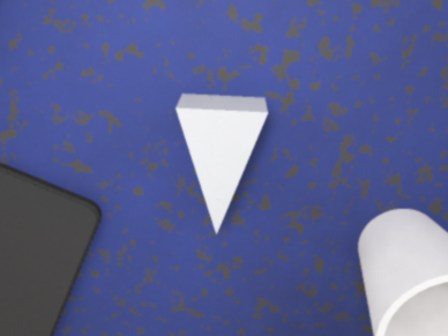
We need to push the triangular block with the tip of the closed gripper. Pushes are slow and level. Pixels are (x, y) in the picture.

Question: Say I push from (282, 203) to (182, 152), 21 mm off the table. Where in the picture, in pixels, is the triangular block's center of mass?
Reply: (220, 144)

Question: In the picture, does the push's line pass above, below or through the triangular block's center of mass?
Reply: Below it

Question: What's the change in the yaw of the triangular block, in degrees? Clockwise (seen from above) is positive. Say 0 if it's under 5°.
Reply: 60
